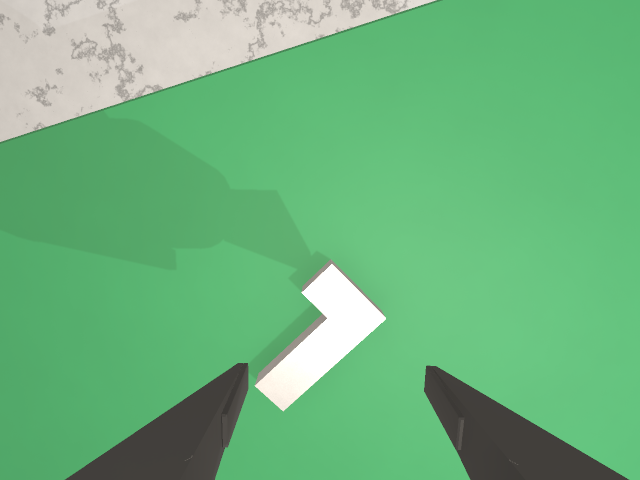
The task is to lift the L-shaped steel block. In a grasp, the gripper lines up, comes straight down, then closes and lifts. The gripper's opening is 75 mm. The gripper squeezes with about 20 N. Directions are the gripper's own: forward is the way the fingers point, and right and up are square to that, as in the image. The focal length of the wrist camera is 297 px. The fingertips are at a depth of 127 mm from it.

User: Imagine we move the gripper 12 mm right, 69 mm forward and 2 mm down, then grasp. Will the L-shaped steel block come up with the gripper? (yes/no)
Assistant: yes
